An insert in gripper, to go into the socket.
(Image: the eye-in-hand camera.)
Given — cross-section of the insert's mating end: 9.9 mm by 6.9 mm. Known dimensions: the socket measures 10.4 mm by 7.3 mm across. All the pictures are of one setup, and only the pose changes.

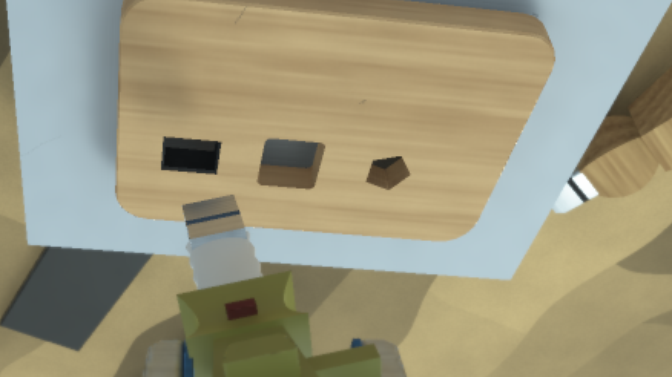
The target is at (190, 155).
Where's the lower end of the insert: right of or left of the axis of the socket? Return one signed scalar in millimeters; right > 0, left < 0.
3.8
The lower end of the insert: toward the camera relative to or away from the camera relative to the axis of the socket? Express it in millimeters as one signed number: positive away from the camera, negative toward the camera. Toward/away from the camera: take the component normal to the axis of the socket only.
0.9
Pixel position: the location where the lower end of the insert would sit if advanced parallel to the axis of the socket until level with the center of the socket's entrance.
(209, 159)

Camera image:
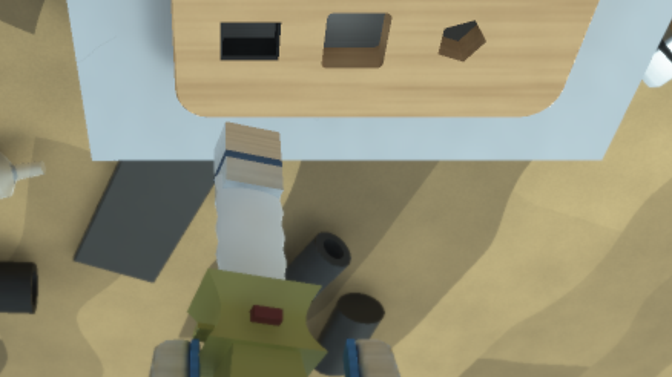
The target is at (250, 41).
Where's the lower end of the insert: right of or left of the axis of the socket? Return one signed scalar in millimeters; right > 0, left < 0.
-1.3
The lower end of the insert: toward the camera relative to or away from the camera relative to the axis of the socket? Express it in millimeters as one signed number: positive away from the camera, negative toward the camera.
1.1
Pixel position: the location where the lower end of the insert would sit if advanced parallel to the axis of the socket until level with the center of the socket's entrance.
(243, 46)

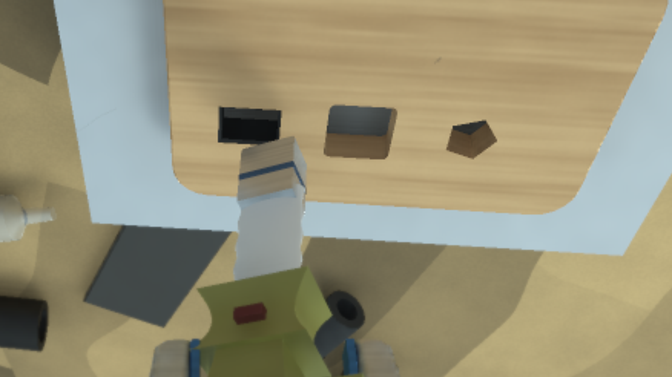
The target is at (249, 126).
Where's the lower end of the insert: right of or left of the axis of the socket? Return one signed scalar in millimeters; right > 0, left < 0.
4.9
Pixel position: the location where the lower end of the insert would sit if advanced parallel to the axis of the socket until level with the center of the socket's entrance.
(276, 128)

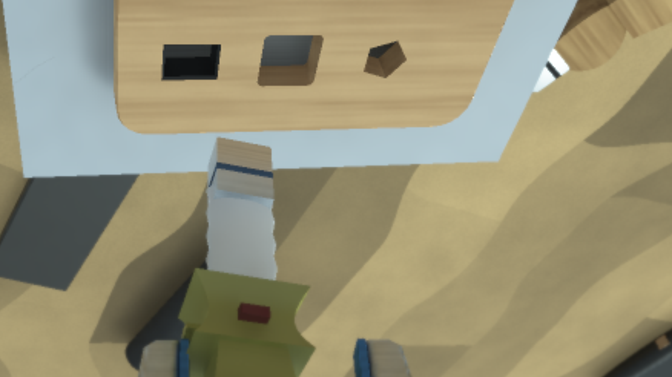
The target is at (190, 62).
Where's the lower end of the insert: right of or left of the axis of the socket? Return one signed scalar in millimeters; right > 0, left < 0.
5.1
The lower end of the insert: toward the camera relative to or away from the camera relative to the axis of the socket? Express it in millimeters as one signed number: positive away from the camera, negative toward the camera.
-1.2
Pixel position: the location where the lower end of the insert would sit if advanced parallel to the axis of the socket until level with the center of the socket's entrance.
(214, 51)

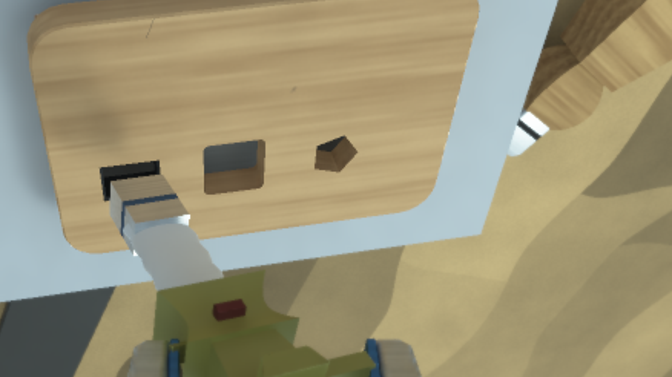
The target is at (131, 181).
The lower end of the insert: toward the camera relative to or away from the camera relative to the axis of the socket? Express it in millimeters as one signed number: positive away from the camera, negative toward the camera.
-4.9
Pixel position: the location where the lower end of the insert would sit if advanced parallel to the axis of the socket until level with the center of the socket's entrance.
(128, 161)

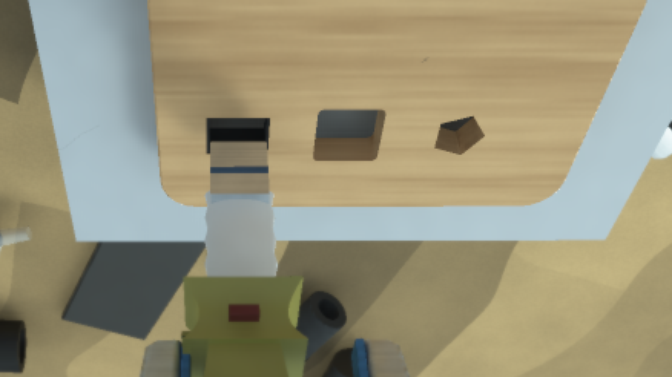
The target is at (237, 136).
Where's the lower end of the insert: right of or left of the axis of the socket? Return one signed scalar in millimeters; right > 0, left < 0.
0.0
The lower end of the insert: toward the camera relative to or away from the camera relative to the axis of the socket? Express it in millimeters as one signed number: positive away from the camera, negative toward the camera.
0.0
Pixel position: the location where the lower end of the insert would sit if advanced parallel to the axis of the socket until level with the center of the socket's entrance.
(237, 136)

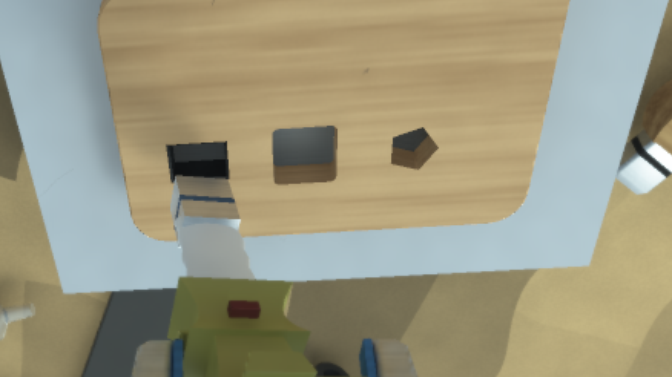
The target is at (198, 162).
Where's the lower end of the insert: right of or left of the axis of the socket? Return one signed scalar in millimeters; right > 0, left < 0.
0.3
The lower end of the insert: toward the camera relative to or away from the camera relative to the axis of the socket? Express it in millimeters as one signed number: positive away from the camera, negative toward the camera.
1.6
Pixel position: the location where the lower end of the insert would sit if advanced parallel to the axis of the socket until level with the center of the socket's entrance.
(199, 169)

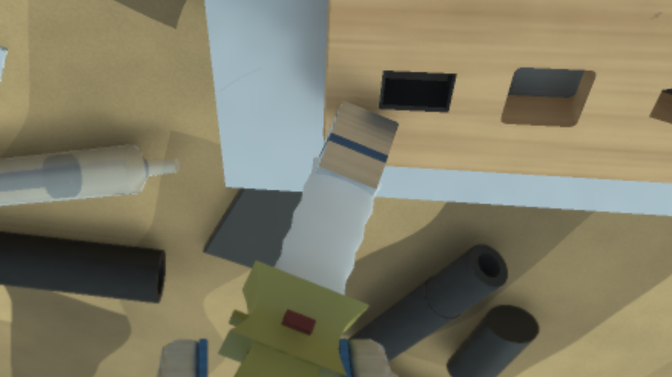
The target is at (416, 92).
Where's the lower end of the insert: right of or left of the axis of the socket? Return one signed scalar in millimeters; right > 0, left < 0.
-7.9
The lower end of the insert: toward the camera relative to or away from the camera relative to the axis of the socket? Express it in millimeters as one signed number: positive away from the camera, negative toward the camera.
4.7
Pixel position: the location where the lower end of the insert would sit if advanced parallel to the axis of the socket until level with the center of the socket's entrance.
(366, 112)
